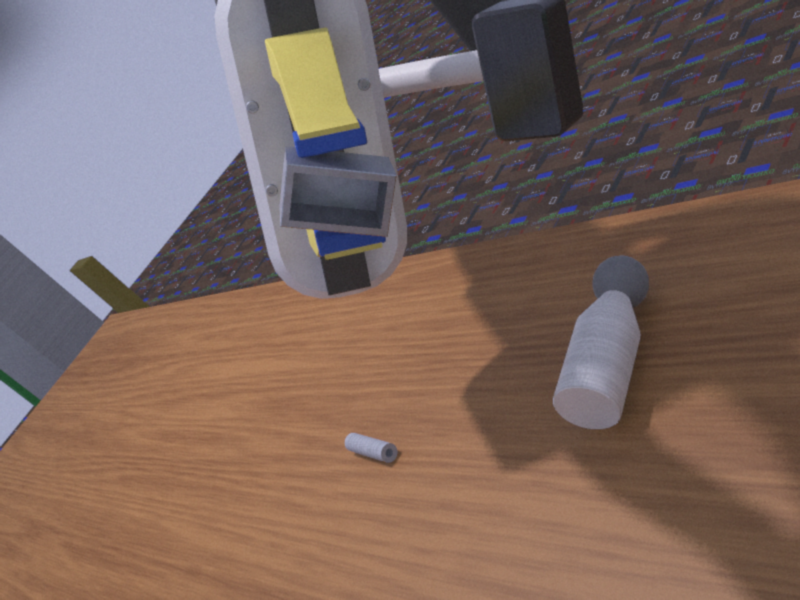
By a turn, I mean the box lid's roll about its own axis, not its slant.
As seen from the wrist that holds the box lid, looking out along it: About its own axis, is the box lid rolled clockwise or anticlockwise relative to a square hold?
anticlockwise
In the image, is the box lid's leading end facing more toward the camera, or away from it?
toward
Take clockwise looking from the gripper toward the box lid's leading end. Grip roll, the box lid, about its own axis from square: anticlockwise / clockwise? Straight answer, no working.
anticlockwise
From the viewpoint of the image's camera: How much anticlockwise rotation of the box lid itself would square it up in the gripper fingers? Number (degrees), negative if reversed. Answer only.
18
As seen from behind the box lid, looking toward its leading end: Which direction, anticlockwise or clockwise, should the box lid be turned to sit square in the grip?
clockwise
